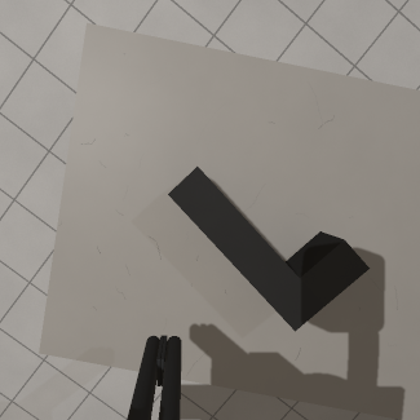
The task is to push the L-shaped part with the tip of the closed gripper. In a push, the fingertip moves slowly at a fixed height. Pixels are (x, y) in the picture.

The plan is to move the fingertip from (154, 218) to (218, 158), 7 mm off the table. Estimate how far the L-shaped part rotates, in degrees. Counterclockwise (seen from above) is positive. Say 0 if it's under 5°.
-30
